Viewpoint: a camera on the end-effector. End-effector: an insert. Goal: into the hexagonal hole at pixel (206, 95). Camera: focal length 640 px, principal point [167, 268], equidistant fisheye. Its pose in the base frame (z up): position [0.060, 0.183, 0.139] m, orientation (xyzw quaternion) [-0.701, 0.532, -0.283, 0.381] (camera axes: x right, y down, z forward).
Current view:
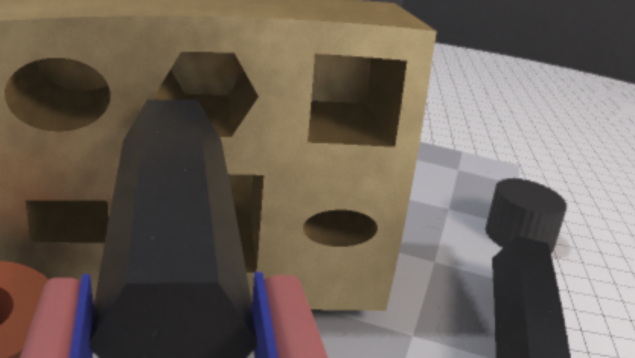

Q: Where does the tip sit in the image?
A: [172, 139]
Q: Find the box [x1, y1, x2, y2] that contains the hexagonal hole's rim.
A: [158, 51, 255, 137]
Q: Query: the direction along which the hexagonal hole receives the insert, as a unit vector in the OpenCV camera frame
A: [0.06, -0.55, 0.83]
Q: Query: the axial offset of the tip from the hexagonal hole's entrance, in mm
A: 3.1 mm
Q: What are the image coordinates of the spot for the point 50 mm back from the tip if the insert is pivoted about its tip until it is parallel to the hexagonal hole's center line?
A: [160, 224]
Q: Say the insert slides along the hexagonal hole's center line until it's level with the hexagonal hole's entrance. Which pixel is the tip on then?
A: [172, 136]
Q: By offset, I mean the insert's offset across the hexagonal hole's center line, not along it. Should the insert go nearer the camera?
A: Yes
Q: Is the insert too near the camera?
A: No
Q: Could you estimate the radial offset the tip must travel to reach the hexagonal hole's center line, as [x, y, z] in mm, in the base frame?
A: [2.1, -9.6, 12.8]
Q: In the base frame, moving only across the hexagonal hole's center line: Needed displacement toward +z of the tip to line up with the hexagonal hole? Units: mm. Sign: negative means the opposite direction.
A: +12.8
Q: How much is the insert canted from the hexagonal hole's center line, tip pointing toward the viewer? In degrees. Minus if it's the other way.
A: -1
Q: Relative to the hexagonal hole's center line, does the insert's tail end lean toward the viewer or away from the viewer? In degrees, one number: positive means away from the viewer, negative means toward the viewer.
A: -1
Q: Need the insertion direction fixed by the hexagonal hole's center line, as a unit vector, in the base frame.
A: [0.98, 0.22, 0.00]
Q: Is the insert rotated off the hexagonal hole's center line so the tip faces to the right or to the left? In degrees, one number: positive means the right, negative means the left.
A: -3
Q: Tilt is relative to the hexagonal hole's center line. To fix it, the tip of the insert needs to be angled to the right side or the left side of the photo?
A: It needs to be angled to the right side.
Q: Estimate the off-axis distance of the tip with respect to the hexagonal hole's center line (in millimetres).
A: 16.1 mm
